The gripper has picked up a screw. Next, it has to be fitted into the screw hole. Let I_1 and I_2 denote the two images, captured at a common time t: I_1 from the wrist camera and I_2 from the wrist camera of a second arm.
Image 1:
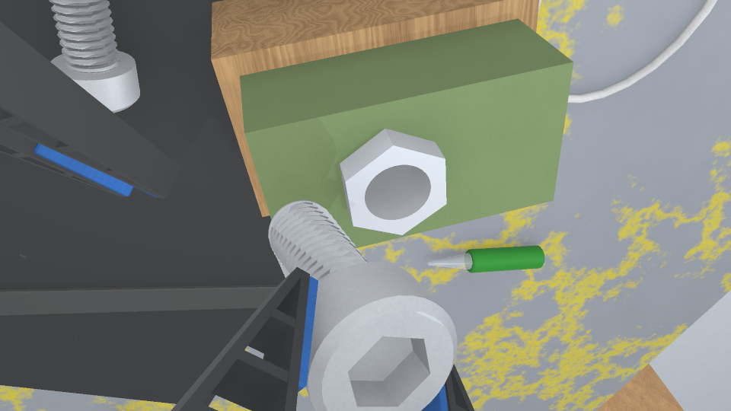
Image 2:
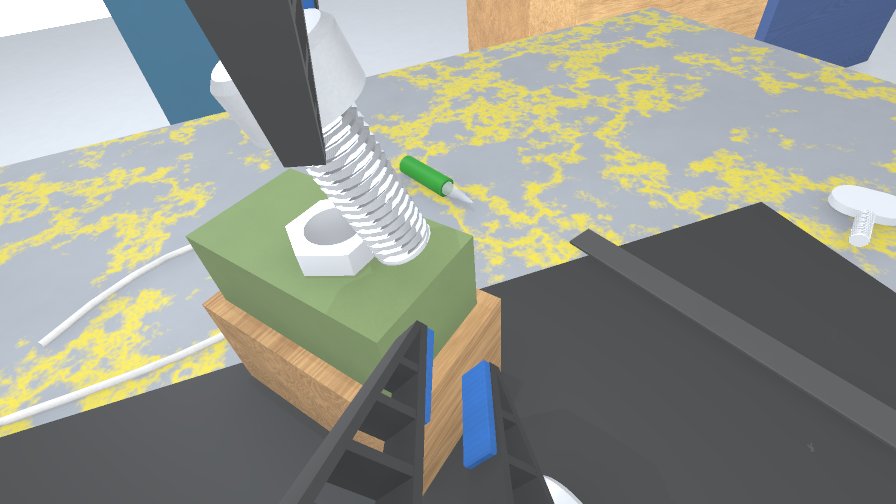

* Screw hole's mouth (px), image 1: (398, 193)
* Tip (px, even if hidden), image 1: (300, 229)
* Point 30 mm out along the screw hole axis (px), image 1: (427, 260)
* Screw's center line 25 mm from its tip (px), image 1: (324, 268)
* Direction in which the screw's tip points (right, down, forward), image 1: [-0.36, -0.36, 0.86]
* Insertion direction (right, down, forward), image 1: [-0.22, -0.61, 0.76]
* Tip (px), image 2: (403, 242)
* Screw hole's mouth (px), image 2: (333, 225)
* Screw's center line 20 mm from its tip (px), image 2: (372, 198)
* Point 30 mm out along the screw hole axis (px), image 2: (308, 151)
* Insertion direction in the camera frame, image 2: [0.08, 0.73, 0.68]
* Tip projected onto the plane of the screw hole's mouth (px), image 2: (405, 253)
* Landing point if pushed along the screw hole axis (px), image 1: (298, 219)
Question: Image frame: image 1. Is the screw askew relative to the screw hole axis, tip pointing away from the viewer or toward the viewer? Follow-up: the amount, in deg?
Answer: 13° away
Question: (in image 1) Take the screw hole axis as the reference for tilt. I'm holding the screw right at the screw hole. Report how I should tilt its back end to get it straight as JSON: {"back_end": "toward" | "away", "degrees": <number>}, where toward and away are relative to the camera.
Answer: {"back_end": "away", "degrees": 13}
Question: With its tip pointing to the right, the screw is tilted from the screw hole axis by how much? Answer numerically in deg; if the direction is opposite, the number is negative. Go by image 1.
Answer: -12
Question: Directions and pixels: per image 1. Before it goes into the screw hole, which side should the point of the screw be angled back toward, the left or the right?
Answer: It should be angled back toward the right.
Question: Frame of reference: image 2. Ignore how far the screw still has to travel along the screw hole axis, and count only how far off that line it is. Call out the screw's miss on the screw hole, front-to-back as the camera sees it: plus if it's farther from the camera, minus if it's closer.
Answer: -24.0 mm
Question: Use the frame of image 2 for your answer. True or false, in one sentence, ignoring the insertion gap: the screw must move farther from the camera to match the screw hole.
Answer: True, it must move farther from the camera.
